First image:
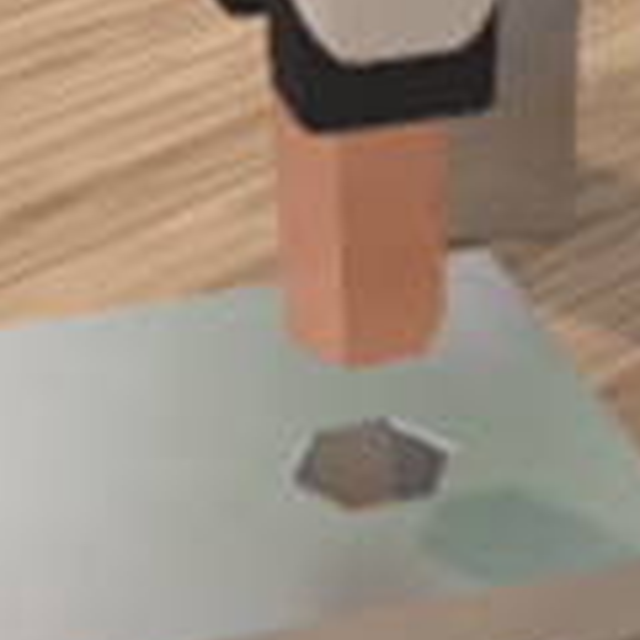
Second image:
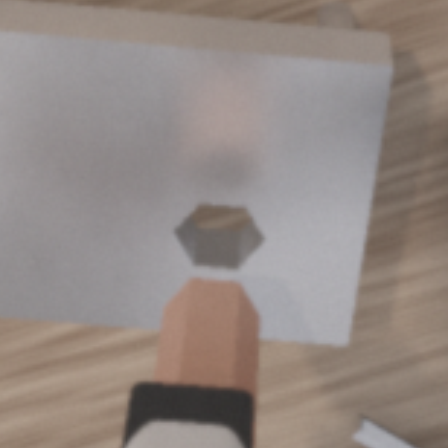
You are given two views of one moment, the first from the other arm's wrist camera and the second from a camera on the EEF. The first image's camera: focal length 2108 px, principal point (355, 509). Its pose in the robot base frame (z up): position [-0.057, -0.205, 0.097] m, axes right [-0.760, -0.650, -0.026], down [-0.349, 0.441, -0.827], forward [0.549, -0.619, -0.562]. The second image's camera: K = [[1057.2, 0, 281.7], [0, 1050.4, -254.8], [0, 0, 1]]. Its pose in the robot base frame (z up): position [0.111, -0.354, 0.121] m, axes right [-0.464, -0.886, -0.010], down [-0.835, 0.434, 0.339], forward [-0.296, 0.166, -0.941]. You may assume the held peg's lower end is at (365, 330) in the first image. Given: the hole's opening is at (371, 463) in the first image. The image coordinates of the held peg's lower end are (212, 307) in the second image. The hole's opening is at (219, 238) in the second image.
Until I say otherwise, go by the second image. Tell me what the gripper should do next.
It's lined up and straight, so push it straight in.
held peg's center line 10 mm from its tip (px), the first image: (361, 193)
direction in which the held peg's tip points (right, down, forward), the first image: [0.03, 0.82, 0.57]
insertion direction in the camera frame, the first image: [0.03, 0.83, 0.56]
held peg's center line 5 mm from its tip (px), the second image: (209, 345)
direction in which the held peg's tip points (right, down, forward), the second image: [0.01, -0.34, 0.94]
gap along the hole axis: 11 mm
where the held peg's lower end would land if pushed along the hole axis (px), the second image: (218, 237)
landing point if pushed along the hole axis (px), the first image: (369, 462)
